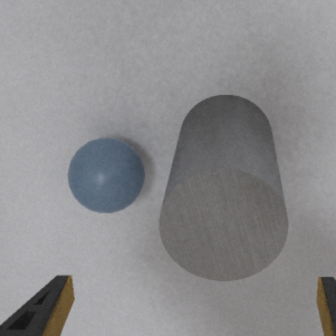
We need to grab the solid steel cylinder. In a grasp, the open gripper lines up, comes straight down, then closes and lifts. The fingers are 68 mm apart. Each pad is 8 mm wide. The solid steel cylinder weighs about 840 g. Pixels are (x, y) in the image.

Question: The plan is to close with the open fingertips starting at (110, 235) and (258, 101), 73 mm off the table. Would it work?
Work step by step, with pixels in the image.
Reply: Way in: clear.
The fingers overlap it by 4 mm from their tips.
They meet a corner or a slope.
That's too steep for friction to hold.
Answer: No.
